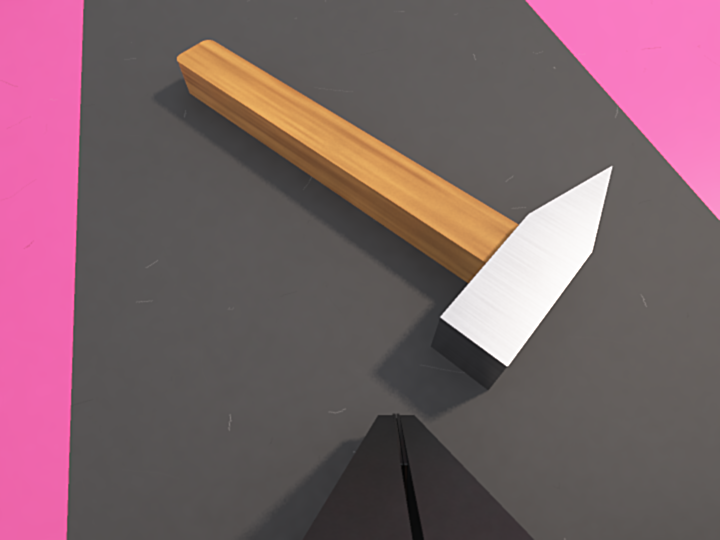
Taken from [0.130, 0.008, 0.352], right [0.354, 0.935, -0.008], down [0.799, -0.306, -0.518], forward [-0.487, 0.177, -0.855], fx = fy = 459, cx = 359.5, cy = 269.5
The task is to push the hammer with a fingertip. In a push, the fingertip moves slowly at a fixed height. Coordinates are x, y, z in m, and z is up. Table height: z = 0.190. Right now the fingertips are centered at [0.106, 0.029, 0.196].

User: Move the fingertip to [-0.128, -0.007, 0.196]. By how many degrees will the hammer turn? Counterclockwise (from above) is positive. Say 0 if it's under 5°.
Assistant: 0

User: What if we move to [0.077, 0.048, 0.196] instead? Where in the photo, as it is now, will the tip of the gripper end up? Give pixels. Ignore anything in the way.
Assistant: [412, 341]

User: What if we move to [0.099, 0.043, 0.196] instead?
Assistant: [427, 404]
